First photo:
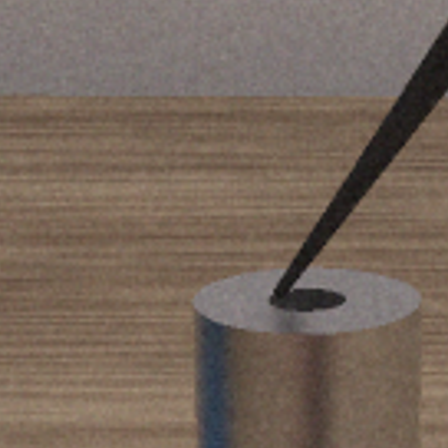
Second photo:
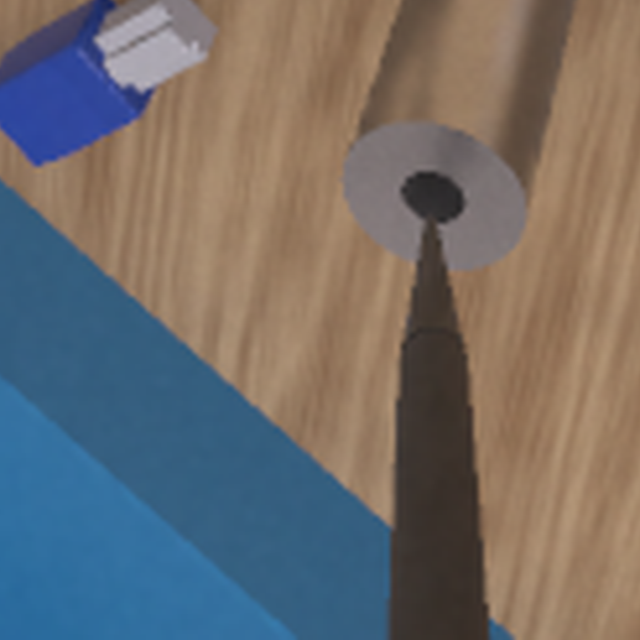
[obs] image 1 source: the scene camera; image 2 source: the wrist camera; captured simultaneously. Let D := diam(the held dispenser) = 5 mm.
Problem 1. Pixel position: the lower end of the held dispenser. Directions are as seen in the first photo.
[277, 294]

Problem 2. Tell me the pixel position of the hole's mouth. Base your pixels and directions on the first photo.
[306, 299]

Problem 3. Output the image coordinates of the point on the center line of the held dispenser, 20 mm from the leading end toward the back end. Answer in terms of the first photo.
[420, 96]

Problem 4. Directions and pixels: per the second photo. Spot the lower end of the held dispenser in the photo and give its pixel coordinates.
[430, 218]

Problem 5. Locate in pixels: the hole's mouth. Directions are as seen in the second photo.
[433, 197]

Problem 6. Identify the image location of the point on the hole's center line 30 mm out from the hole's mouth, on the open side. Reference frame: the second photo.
[356, 467]

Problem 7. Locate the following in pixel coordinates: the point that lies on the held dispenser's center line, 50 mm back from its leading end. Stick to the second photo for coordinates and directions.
[433, 381]

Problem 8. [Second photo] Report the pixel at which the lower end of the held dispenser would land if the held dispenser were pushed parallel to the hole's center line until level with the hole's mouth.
[431, 215]

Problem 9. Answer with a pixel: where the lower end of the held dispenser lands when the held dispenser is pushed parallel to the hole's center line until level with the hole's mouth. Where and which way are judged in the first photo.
[278, 300]

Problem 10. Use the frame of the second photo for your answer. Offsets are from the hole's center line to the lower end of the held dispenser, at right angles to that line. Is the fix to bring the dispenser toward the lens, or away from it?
Toward the lens, 2.3 mm.

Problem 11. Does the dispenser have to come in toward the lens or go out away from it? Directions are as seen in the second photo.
in

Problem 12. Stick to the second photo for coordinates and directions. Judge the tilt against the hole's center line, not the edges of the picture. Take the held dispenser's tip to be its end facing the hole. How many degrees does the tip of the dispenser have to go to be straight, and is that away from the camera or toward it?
34.6°, toward the camera

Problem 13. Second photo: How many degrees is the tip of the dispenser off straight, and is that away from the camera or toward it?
34.6°, away from the camera

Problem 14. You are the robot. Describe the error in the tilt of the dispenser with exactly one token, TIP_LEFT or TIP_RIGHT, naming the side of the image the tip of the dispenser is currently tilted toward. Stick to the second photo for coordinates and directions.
TIP_LEFT

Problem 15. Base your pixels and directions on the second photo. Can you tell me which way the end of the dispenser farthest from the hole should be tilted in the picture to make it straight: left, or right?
Left

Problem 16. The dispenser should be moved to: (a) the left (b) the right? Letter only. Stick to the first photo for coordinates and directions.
b

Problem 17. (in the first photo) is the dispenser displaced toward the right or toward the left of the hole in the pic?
toward the left
